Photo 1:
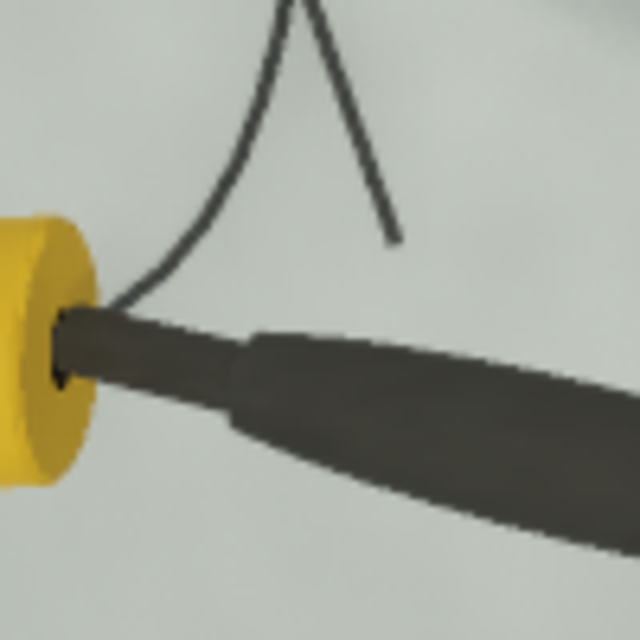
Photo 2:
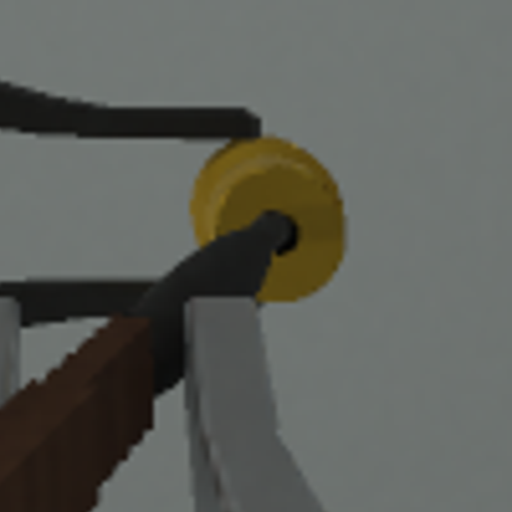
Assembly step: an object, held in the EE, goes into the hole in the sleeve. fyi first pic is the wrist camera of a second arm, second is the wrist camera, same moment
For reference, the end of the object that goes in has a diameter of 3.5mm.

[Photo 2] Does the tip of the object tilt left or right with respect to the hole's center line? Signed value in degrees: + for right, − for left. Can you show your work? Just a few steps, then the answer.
Tip at (273, 227)
50 mm back along its center line: (102, 401)
If it were straight, that would be at (335, 321)
The difference has a component of 232.0 px left
At about 14.63 px/mm, that's 232.0 / 14.63 = 15.9 mm
Its tail end leans asin(15.9 / 50) = 19° that way, so its tip points right
Answer: 19
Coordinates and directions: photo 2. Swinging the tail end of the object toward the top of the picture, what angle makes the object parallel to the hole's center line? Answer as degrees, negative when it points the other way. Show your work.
Tip at (273, 227)
50 mm back along its center line: (102, 401)
If it were straight, that would be at (335, 321)
The difference has a component of 91.2 px toward the bottom of the picture
At about 15.11 px/mm, that's 91.2 / 15.11 = 6.0 mm
Its tail end leans asin(6.0 / 50) = 7° that way, so its tip points toward the top of the picture
Answer: 7
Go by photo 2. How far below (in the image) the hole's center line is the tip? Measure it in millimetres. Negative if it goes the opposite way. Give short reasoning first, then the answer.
Tip at (273, 227), hole at (279, 234)
Gap along the axis ≈ 0.7 mm
Pushed straight in, it lands at (272, 226)
Its miss has a component of 7.9 px toward the top of the picture
Scale that way ≈ 10.13 px/mm
Offset = 7.9 / 10.13 = 0.8 mm
Answer: -0.8
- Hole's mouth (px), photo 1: (62, 349)
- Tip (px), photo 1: (71, 337)
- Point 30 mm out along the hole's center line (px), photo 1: (636, 341)
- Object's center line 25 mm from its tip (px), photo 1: (506, 443)
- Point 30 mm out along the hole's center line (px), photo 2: (312, 282)
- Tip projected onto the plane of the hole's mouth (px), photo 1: (57, 338)
